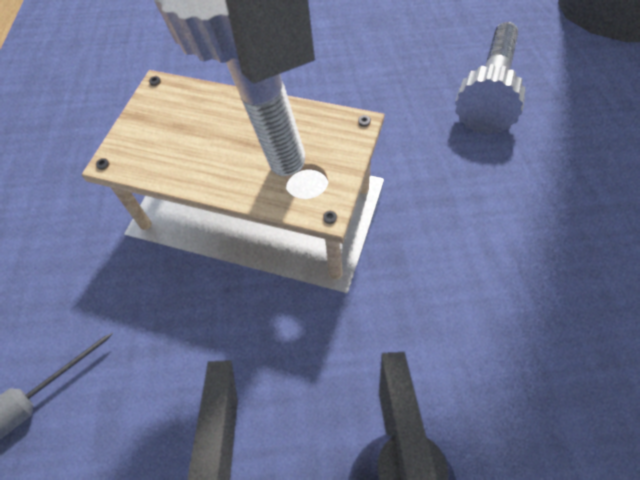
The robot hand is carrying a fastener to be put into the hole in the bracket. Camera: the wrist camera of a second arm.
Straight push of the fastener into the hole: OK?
No. Swing the fastener's rear end 5° right, pivoting on its tip. Shift the fastener 0.0048 m right and 0.0061 m towards the camera. Then push it straight in.

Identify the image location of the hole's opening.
[306, 180]

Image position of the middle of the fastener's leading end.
[287, 161]

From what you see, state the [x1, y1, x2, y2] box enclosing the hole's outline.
[285, 163, 327, 198]

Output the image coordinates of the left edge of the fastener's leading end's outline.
[269, 165]

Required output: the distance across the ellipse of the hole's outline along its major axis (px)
43

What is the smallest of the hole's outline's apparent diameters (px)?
35

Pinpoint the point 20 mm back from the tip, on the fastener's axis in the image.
[272, 119]

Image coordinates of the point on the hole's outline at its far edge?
[303, 163]

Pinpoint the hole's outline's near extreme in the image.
[309, 197]

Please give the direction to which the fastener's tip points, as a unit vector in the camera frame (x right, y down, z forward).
[0.16, 0.46, 0.88]

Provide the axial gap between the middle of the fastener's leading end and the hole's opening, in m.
0.0033

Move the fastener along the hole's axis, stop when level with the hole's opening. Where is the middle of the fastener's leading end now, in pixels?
[288, 167]

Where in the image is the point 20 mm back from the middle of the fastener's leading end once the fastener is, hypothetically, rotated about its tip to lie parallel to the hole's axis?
[278, 117]
